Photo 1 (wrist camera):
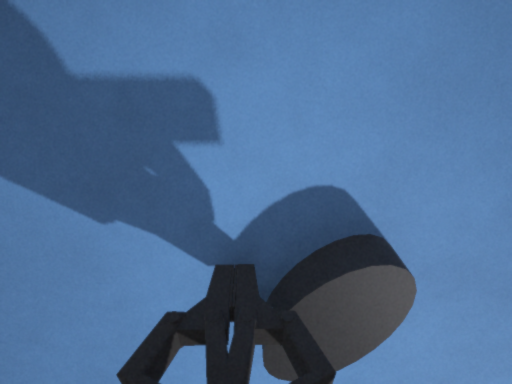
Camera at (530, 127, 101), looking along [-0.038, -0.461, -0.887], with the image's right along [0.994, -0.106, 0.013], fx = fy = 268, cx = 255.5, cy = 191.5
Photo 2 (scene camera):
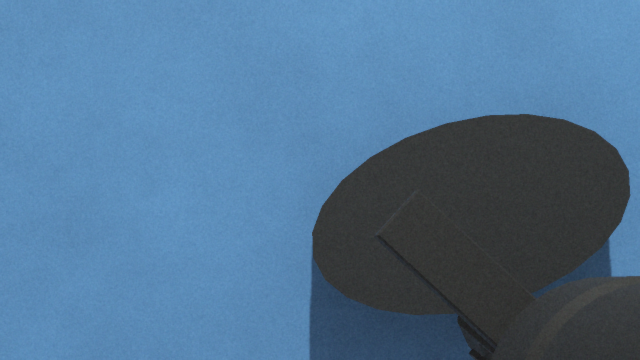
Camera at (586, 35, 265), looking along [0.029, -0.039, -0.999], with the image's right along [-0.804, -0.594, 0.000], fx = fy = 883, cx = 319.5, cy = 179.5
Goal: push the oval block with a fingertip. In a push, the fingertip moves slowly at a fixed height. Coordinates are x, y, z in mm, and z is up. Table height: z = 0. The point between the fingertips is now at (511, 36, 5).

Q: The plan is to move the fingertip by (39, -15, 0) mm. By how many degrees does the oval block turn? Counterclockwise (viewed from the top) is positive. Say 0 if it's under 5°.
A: -24
